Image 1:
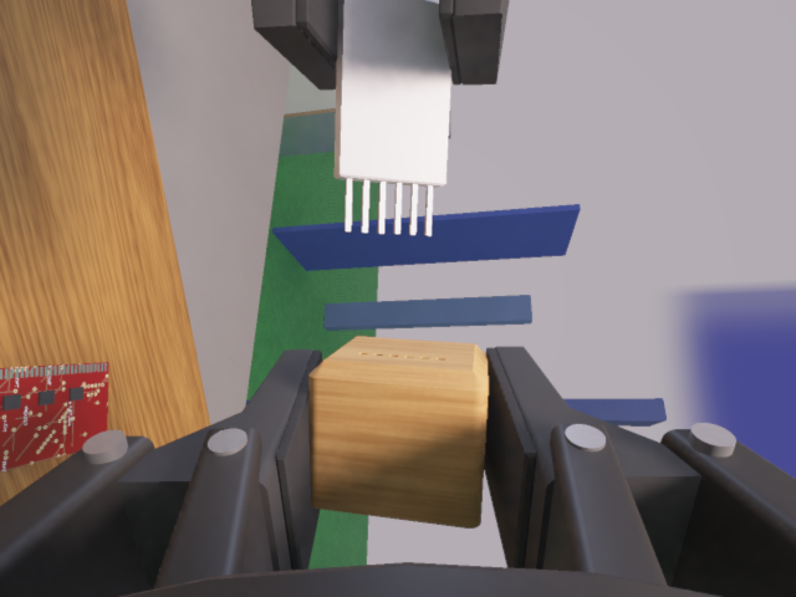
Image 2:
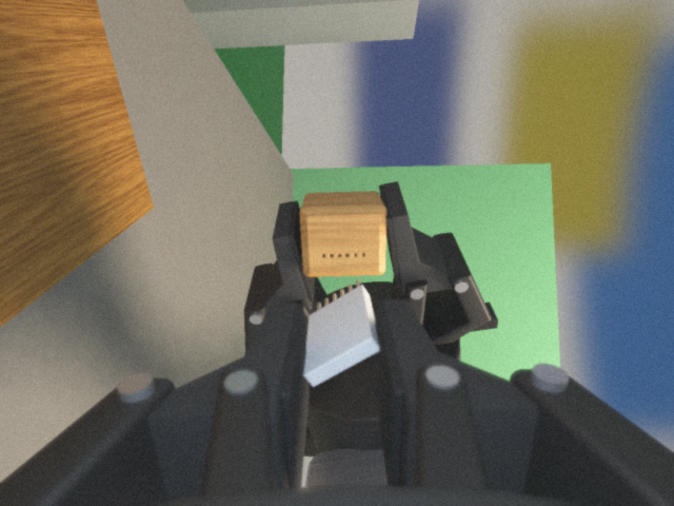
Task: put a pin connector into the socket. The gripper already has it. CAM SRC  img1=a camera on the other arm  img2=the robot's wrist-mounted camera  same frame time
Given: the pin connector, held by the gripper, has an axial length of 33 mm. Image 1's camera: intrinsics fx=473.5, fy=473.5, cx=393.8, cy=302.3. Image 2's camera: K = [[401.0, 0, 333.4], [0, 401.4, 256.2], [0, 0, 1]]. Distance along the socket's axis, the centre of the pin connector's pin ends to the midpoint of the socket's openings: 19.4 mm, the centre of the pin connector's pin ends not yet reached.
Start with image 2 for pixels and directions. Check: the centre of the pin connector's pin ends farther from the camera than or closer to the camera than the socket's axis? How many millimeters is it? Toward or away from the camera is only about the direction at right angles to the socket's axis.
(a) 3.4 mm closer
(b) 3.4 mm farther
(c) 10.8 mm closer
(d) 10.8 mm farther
b
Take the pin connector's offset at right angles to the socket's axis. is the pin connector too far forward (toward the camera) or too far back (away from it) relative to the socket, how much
too far back, 3.4 mm
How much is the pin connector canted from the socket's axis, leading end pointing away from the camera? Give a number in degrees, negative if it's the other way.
1
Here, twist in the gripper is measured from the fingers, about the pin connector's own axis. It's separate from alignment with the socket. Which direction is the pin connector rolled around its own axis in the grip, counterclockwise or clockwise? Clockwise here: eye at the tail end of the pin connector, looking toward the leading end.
Counterclockwise
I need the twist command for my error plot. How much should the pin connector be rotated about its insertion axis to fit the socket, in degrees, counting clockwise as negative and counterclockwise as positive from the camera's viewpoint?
-31°
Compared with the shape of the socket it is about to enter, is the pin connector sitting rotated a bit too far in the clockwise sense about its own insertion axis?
No
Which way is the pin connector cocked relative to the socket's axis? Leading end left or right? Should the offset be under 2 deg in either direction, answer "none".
none
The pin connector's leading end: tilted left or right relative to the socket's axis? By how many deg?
1 deg left
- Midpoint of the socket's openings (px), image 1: [401, 356]
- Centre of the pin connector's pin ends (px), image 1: [388, 233]
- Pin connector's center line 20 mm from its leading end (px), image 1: [394, 93]
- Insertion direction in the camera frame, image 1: [-0.03, 0.99, 0.13]
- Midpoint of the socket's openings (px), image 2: [343, 255]
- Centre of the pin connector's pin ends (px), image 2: [338, 292]
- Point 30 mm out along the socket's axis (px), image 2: [346, 298]
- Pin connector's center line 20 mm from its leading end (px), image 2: [340, 330]
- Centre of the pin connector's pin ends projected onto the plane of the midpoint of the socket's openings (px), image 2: [337, 265]
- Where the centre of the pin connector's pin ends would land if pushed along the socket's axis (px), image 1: [385, 360]
